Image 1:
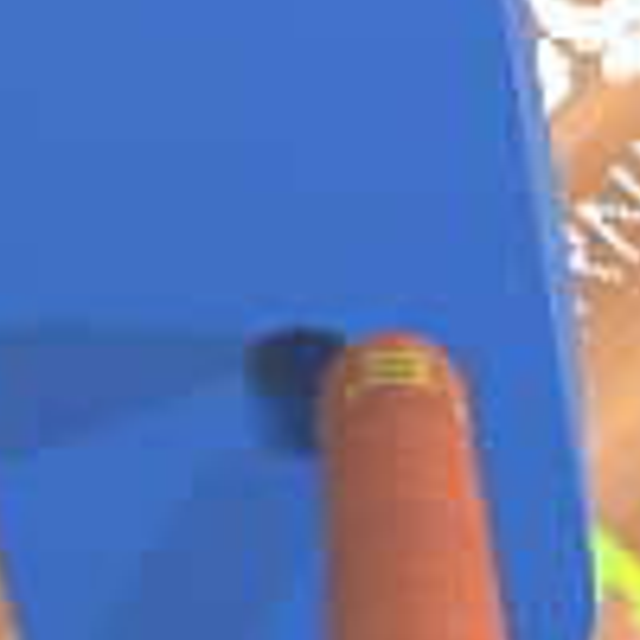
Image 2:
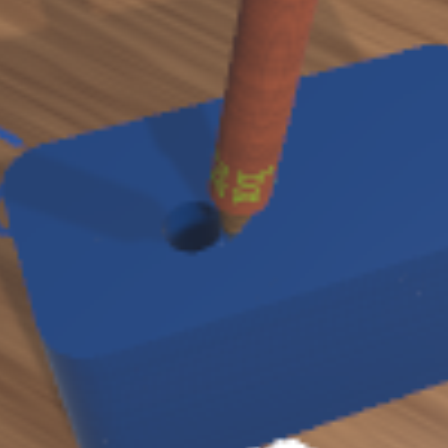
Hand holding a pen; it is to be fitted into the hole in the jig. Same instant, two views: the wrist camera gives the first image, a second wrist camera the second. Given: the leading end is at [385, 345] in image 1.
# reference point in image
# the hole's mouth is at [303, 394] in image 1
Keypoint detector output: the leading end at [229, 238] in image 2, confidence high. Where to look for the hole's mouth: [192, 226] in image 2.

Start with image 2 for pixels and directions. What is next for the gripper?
Swing the pen's tail end 9° left and 3° away from the camera, pivoting on its leading end. Shift the pen 4.9 mm left and 5.0 mm away from the camera. Then slide it straight in.
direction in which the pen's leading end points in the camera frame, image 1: [-0.05, -0.47, 0.88]
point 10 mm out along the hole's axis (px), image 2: [187, 187]
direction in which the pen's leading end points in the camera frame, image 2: [-0.26, 0.57, 0.78]
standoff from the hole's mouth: 3.6 mm
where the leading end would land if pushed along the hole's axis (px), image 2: [231, 251]
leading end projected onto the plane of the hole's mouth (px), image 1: [386, 320]
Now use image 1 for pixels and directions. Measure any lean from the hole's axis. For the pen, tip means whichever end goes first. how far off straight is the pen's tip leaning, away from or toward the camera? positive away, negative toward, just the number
+9°
